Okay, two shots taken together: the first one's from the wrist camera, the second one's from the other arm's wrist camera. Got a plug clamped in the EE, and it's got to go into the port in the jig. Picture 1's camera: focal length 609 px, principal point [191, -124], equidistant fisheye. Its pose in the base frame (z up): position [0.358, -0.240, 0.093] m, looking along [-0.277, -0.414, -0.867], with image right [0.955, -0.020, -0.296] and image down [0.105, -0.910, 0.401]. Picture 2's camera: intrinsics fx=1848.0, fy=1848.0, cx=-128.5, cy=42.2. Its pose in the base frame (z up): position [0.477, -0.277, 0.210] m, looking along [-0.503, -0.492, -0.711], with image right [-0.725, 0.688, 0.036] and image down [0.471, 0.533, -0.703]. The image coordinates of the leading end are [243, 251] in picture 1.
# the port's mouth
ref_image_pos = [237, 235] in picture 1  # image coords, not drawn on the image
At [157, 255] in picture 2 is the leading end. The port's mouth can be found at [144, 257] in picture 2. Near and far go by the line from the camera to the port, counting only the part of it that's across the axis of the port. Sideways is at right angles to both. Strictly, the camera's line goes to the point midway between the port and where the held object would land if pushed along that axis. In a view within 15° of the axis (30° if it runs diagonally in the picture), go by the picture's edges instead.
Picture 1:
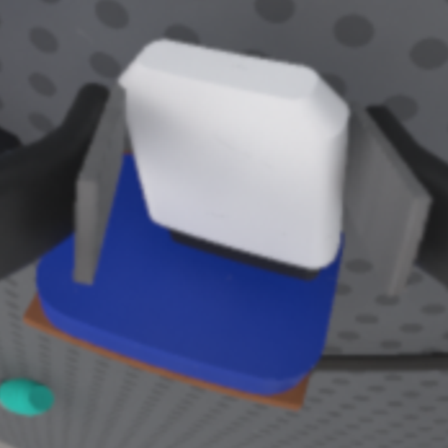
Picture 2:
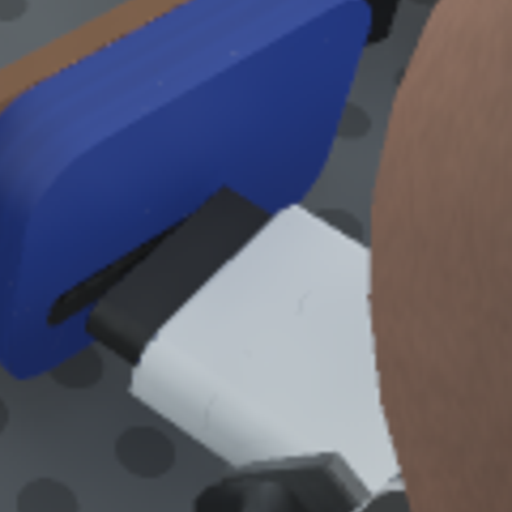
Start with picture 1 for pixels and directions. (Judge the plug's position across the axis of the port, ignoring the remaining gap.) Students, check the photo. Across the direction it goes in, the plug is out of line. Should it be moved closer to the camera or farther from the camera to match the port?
Farther
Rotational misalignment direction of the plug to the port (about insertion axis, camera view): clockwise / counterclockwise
clockwise
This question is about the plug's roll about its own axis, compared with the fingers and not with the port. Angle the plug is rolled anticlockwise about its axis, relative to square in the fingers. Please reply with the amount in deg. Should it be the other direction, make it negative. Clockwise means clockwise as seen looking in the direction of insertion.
-24.1
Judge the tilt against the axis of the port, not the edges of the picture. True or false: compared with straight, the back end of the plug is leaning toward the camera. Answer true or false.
false
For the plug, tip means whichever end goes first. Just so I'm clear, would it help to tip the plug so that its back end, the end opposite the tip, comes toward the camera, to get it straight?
Yes
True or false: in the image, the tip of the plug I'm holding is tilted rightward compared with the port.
True
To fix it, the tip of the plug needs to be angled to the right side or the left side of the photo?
It needs to be angled to the left side.
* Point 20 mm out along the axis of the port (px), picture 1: [253, 183]
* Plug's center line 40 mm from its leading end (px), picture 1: [229, 115]
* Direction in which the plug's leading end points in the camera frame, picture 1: [0.11, 0.93, 0.36]
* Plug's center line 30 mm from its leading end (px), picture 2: [364, 393]
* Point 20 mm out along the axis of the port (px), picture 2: [253, 361]
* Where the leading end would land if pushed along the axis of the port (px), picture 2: [137, 236]
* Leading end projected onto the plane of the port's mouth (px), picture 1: [241, 259]
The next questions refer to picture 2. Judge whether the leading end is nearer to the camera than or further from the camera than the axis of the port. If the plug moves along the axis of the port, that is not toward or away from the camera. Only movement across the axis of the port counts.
Nearer
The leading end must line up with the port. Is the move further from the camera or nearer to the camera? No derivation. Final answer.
Further
